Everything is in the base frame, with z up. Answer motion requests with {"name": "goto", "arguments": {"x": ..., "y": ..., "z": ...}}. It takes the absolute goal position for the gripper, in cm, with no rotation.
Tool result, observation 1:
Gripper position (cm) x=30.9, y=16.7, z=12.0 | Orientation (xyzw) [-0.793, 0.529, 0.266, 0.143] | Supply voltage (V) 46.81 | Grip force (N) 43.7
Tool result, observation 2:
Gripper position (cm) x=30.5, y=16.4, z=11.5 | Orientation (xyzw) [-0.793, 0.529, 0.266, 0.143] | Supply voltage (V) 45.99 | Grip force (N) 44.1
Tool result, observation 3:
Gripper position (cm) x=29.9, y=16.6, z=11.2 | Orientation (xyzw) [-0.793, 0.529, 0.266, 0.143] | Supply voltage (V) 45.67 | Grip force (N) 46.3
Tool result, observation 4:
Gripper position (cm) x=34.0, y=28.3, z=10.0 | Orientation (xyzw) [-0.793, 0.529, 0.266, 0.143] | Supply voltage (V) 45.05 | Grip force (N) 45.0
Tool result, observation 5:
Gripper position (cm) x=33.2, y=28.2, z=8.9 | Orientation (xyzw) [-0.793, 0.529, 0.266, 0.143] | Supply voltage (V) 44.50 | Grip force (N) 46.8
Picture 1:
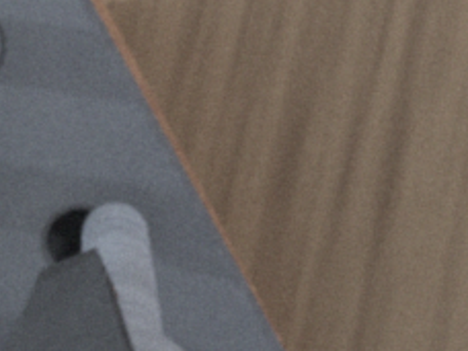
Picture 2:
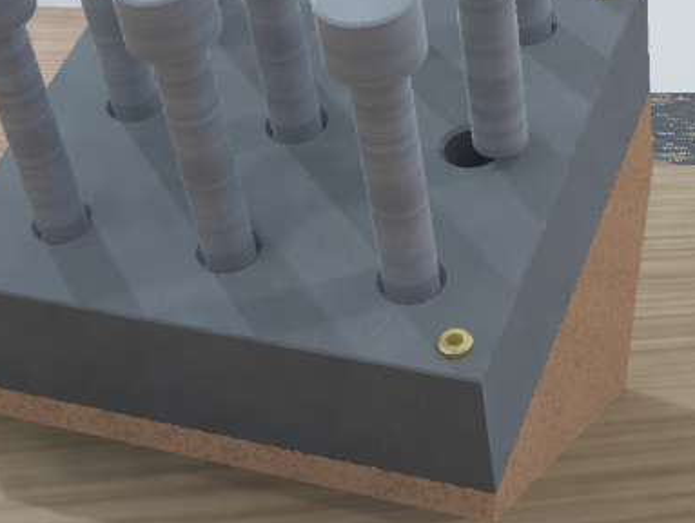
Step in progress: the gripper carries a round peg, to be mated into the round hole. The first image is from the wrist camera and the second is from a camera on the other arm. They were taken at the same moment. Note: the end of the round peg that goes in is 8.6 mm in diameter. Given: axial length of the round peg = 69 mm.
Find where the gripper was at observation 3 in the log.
x=29.9, y=16.6, z=11.2
